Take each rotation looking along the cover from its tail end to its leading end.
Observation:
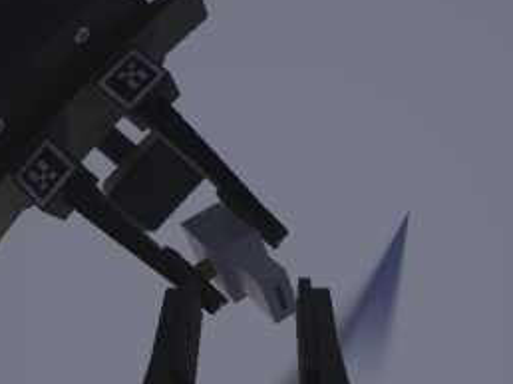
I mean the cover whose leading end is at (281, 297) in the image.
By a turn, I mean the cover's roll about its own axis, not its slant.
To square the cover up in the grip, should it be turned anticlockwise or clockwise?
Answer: clockwise
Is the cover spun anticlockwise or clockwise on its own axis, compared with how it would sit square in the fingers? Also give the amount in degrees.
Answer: anticlockwise, 20 degrees
